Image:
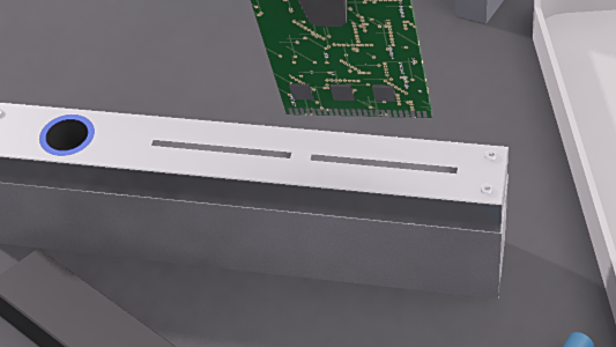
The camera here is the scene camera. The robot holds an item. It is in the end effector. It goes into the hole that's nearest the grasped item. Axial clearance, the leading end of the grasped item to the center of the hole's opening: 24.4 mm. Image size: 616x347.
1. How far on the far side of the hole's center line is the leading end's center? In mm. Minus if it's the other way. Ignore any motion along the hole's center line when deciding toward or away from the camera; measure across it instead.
1
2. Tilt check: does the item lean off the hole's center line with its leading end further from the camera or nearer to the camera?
further
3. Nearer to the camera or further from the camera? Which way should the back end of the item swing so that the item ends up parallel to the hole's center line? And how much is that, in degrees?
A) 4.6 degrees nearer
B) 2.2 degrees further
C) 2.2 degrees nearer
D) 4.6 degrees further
D
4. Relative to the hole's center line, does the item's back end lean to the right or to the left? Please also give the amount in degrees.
6.3 degrees left
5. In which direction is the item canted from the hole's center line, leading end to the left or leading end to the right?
right
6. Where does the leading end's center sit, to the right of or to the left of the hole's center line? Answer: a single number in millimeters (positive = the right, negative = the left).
-7
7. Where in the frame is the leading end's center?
(358, 114)
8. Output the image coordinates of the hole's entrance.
(383, 163)
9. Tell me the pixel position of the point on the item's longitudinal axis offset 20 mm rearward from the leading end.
(349, 77)
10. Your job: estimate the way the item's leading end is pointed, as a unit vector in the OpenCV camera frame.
[0.21, 0.63, 0.75]
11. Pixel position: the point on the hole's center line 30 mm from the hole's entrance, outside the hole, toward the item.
(380, 104)
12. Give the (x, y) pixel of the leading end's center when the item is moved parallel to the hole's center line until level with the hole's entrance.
(361, 162)
